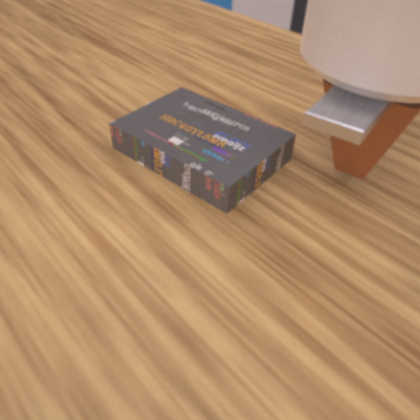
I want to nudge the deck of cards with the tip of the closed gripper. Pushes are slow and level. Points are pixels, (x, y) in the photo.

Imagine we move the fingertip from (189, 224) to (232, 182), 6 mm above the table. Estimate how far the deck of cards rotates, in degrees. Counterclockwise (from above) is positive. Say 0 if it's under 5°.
20
